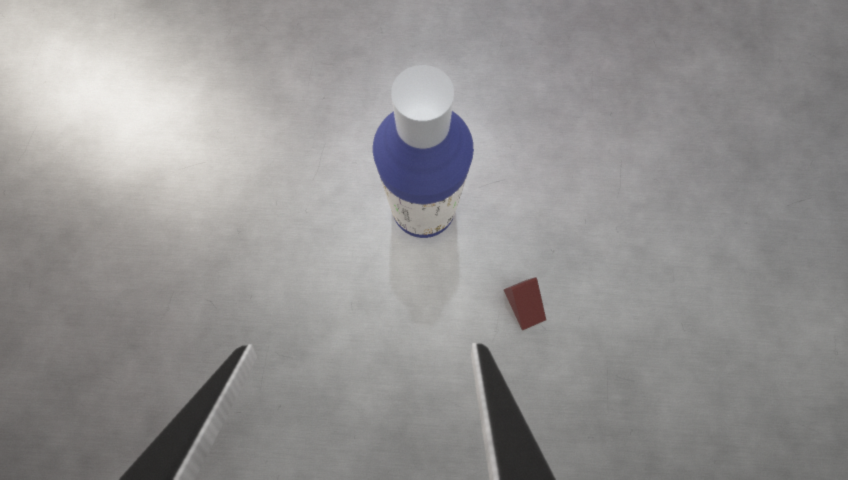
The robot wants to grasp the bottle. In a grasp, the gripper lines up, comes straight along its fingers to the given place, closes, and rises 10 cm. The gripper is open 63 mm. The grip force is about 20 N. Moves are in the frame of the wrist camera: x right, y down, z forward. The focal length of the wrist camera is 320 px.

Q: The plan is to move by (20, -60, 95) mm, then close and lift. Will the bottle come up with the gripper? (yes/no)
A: no

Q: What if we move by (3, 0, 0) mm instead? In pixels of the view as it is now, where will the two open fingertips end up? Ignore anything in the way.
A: (266, 350) and (483, 348)

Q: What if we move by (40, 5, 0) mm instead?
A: (392, 367) and (608, 365)

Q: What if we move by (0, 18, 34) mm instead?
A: (299, 366) and (458, 365)
